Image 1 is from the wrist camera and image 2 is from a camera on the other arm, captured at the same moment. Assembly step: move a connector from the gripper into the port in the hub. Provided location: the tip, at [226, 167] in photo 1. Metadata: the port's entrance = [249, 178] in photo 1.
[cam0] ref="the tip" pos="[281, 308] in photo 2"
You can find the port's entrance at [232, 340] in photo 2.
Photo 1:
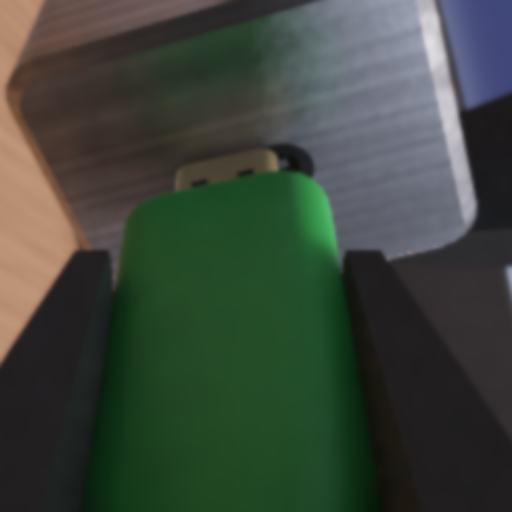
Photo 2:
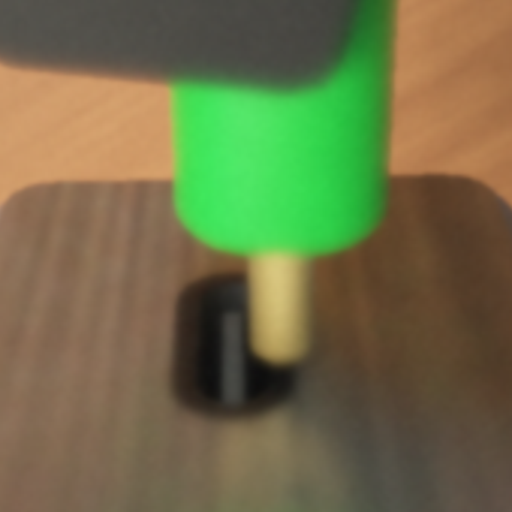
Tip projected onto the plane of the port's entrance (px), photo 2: [281, 323]
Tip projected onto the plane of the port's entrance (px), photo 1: [226, 161]
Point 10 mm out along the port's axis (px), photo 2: [227, 130]
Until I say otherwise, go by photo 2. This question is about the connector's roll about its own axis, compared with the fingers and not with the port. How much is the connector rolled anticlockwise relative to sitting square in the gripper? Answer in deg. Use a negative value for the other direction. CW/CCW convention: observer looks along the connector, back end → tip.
15
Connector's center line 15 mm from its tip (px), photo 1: [227, 298]
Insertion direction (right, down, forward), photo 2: [0.02, 0.86, 0.51]
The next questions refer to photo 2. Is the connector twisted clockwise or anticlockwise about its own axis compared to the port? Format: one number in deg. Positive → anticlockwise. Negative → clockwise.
-2
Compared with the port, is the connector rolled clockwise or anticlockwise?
Clockwise
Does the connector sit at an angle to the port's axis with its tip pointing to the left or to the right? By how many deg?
0°
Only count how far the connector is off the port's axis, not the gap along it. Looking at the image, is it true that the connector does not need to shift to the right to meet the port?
Yes
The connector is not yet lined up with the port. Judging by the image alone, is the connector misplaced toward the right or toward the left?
Toward the right
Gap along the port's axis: 0.8 mm
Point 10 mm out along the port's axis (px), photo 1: [252, 259]
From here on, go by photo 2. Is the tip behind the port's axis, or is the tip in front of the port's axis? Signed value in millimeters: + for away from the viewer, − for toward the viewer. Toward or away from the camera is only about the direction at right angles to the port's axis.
1.3
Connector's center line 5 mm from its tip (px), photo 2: [281, 208]
